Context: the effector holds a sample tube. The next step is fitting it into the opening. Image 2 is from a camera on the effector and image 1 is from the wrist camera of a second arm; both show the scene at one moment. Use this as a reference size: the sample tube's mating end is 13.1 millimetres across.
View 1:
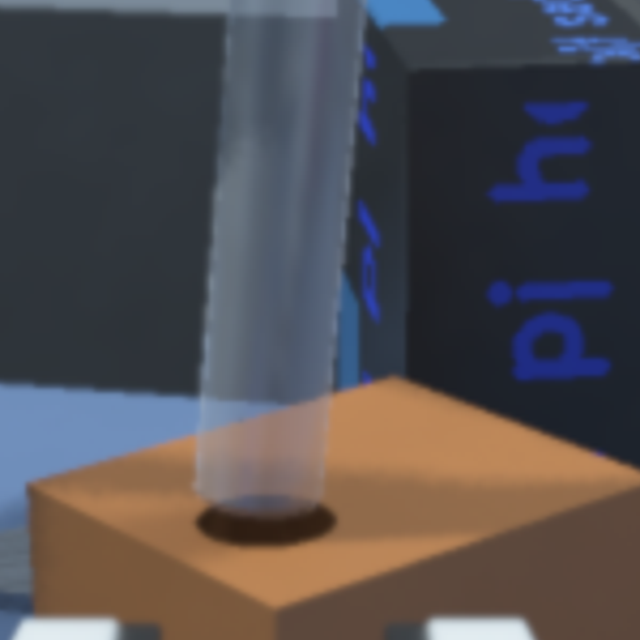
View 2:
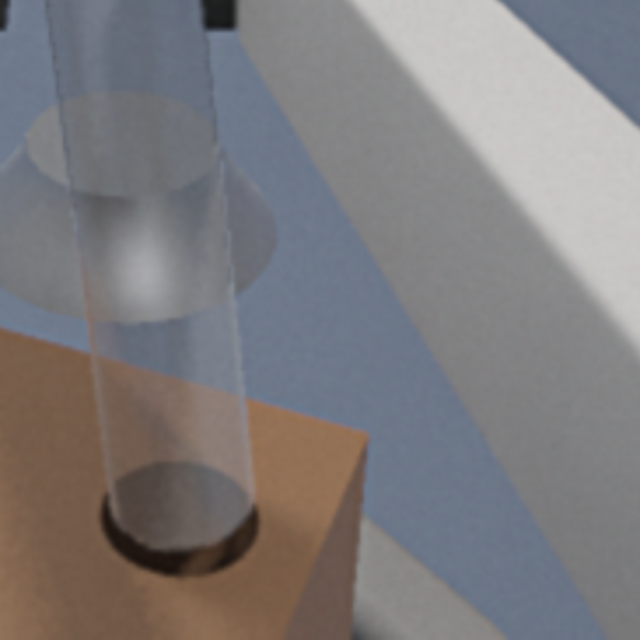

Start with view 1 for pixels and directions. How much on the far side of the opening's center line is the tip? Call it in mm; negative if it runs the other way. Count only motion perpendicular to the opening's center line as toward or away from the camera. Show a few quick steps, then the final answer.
View 1: tip at [257, 500], opening at [265, 521]
View 2: tip at [183, 504], opening at [179, 517]
Let g be the gap along the axis, d the offset away from view 1's camera, and s the offset to the right in view 1
s ≈ -0.8 mm
In view 1 it looks 2.1 mm out along the axis: 0.93 g + 0.38 d = 2.1
In view 2 it looks 0.3 mm across the axis (right is positive): -0.84 d - 0.55 s = 0.3
Solving: g = 2.2 mm, d = 0.2 mm
Answer: 0.2

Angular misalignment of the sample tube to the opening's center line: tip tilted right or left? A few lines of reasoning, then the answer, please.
Tip at [257, 500]
30 mm back along its center line: [280, 210]
If it were straight, that would be at [252, 216]
The difference has a component of 28.9 px right
At about 10.13 px/mm, that's 28.9 / 10.13 = 2.9 mm
Its top leans asin(2.9 / 30) = 6° that way, so its tip points left
Answer: left

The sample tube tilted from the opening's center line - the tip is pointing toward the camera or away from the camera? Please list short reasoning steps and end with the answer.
If it were straight, the sample tube would be seen about 68° from end-on
It's seen about 73° from end-on
Its top leans 73 - 68 = 5° away from the camera, so its tip points toward the camera
Answer: toward
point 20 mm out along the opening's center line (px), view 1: [262, 335]
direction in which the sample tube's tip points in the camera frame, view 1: [-0.08, 0.93, 0.36]
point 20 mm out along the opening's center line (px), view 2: [186, 339]
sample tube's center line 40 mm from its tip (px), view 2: [138, 119]
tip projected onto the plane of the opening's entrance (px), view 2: [182, 523]
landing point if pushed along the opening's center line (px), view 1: [257, 520]
